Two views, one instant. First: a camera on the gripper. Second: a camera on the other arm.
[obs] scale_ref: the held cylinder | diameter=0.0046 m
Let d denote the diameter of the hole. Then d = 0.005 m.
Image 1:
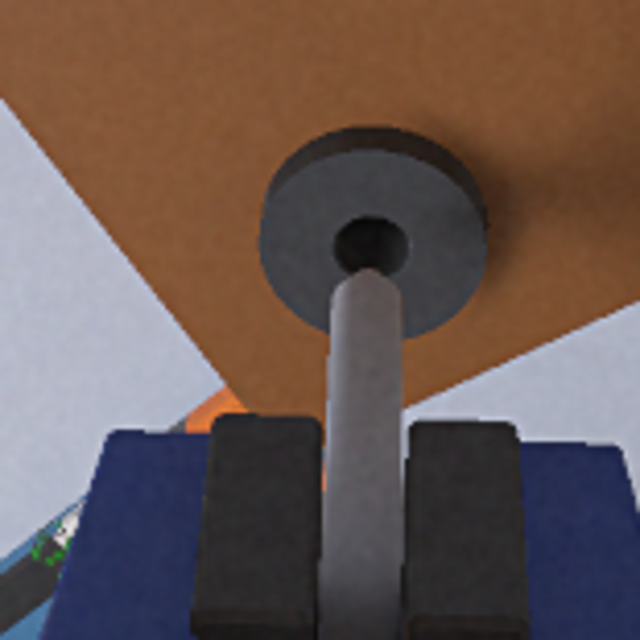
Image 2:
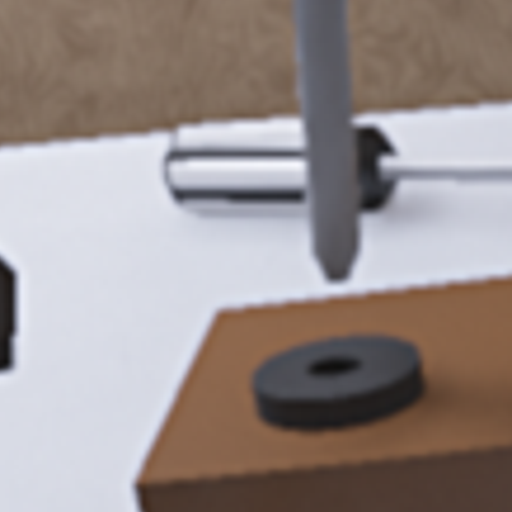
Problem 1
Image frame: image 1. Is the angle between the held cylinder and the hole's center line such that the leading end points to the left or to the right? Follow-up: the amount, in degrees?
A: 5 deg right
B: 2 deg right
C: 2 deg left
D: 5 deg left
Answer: C
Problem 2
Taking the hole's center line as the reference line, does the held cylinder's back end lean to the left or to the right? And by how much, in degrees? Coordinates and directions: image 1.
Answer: 2 deg right
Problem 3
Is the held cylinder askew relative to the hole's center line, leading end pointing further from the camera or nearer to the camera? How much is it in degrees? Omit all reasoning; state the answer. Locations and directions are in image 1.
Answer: 5 deg further
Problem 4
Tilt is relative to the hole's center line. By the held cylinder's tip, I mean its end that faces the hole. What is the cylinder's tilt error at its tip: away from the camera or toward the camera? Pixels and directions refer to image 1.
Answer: The tip is off by 5° away from the camera.
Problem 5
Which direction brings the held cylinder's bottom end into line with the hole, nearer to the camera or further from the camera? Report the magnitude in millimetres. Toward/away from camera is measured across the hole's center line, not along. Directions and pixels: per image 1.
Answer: 2.0 mm further
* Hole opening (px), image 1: (372, 249)
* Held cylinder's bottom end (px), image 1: (367, 284)
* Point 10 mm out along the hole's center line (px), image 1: (364, 335)
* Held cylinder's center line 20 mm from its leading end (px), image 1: (363, 451)
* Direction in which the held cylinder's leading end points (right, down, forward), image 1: [0.01, -0.60, 0.80]
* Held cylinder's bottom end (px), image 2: (337, 281)
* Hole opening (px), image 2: (335, 365)
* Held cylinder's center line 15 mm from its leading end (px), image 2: (327, 112)
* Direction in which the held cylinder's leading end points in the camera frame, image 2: [0.05, 0.97, 0.24]
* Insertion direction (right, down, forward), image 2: [0.13, 0.95, 0.28]
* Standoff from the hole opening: 7.1 mm
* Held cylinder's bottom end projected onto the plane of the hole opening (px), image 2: (349, 357)
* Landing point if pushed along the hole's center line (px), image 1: (373, 223)
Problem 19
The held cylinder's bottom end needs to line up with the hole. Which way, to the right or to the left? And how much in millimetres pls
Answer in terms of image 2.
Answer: 1.4 mm left
